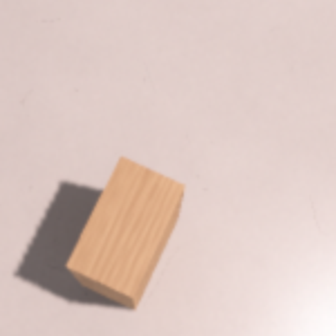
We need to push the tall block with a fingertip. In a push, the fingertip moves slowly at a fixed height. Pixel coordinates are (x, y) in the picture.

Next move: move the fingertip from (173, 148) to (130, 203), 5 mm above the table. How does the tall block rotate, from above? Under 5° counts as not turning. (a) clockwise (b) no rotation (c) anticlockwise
c
